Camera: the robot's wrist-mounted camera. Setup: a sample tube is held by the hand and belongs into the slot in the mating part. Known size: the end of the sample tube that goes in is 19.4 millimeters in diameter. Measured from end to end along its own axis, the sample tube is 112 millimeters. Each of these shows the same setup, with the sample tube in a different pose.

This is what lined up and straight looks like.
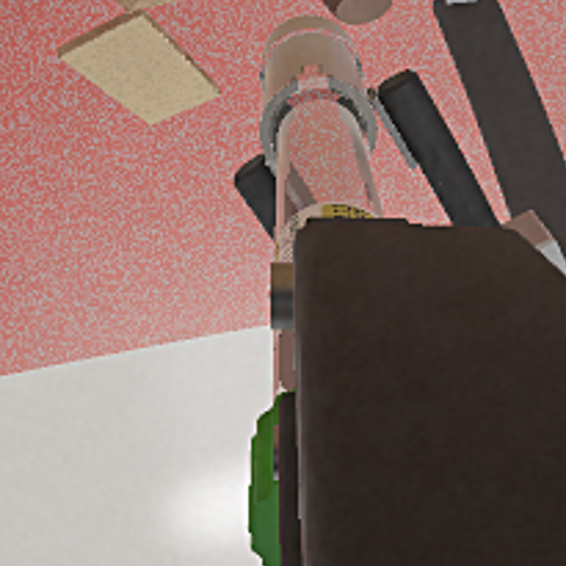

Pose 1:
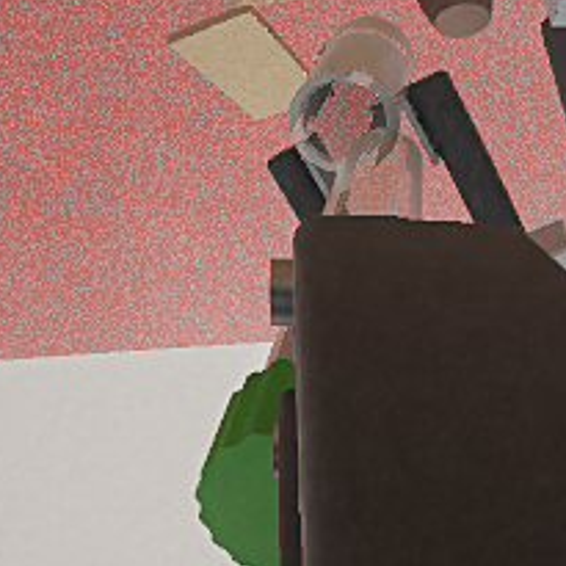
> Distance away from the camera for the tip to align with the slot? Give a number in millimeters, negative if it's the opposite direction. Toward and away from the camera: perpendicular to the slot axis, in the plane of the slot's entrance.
-3.9
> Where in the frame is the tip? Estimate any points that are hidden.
[384, 166]

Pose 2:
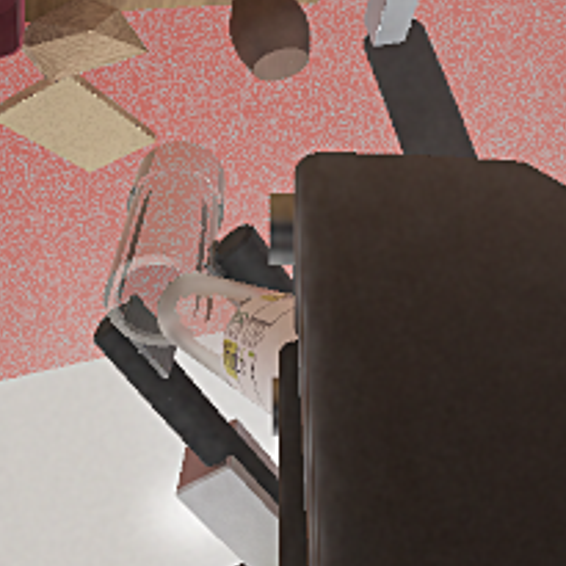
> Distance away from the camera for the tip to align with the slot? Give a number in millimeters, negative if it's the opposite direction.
2.9
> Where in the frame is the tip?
[194, 311]

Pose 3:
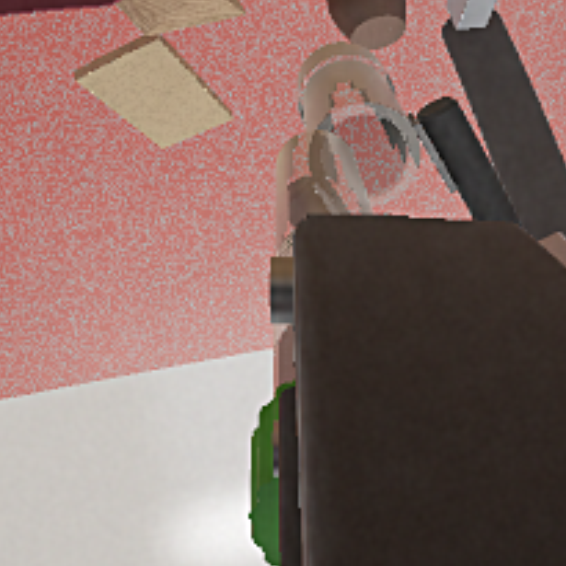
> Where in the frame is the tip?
[315, 167]

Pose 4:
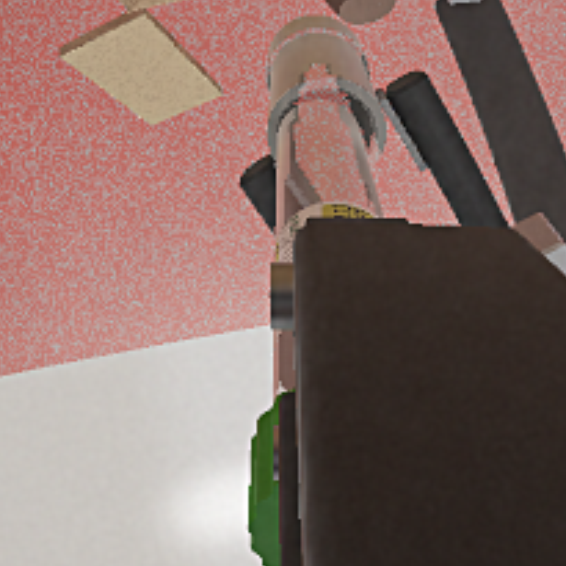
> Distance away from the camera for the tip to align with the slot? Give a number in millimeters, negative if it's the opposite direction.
-0.4
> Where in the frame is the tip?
[319, 136]

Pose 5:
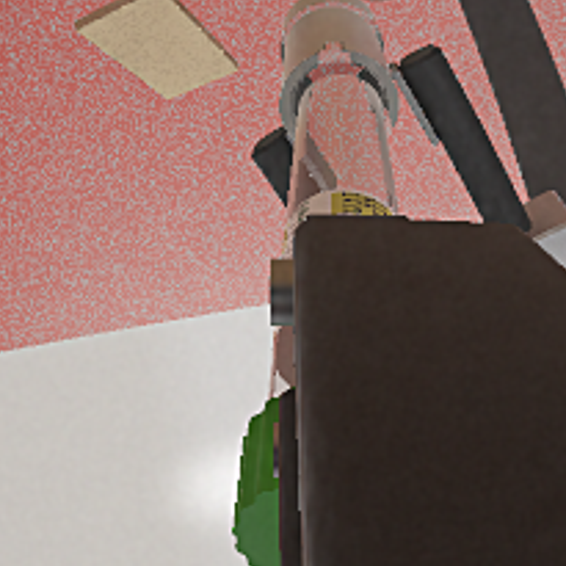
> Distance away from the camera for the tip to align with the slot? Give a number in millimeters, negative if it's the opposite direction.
-0.1
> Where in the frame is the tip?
[340, 111]

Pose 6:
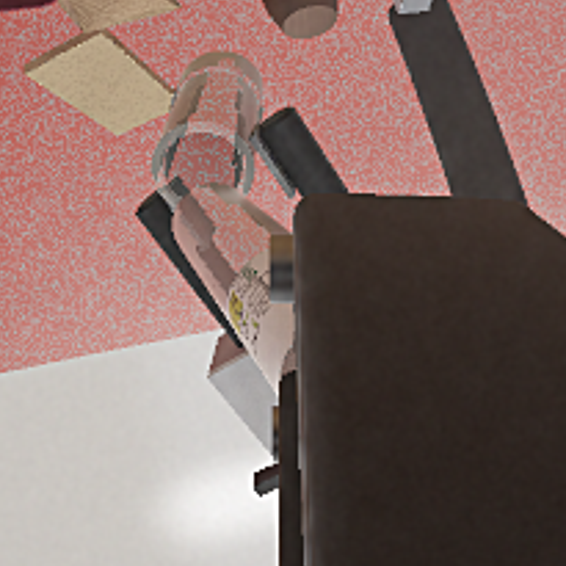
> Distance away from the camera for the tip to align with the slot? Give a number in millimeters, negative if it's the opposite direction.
-2.1
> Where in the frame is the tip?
[211, 221]

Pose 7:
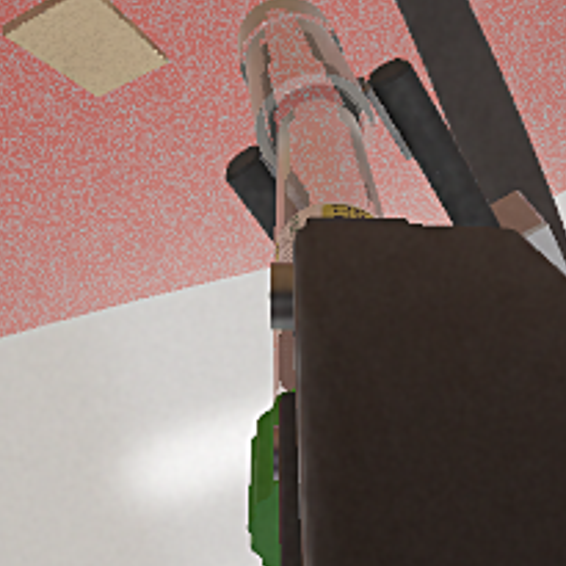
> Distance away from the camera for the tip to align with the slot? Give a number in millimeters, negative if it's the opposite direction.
-1.8
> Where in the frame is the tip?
[319, 136]
